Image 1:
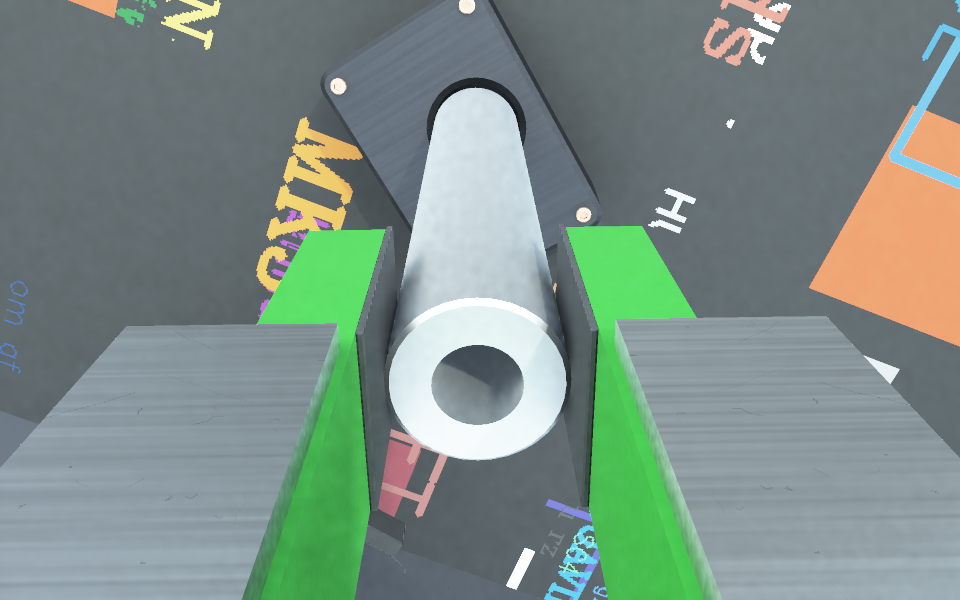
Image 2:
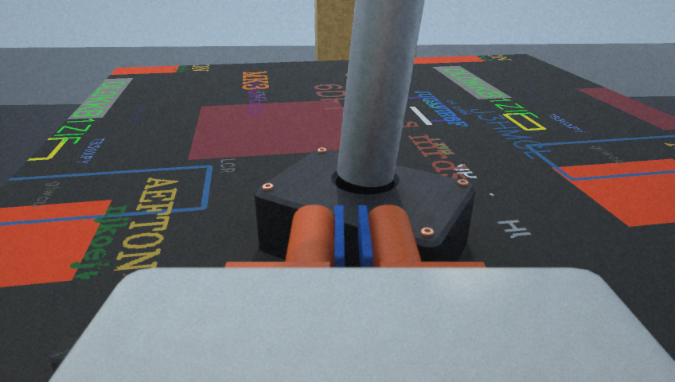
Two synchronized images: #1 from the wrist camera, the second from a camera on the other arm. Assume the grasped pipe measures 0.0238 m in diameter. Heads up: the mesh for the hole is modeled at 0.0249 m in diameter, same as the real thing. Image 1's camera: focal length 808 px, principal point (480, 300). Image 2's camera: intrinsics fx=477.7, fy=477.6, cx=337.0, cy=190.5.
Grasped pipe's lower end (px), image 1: (475, 130)
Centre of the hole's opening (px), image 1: (476, 129)
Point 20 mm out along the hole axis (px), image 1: (471, 141)
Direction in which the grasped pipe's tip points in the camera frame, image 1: [-0.01, -0.42, 0.91]
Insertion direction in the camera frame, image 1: [0.06, -0.36, 0.93]
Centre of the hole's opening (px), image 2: (365, 178)
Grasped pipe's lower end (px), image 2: (365, 172)
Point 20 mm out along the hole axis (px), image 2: (366, 133)
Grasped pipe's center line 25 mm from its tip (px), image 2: (373, 116)
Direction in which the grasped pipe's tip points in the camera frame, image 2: [-0.10, 0.86, 0.49]
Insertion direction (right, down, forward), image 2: [-0.01, 0.88, 0.47]
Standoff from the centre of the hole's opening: 2.5 mm
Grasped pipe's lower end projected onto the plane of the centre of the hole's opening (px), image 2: (365, 178)
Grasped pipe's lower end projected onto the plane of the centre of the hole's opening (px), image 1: (476, 129)

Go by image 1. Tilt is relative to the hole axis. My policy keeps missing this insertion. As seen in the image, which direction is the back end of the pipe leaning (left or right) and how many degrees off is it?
Right, 4 degrees

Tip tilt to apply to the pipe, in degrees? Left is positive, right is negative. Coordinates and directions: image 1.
-4°

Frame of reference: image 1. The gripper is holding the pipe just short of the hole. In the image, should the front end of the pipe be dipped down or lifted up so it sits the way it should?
down

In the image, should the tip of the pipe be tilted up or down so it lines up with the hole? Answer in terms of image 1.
down
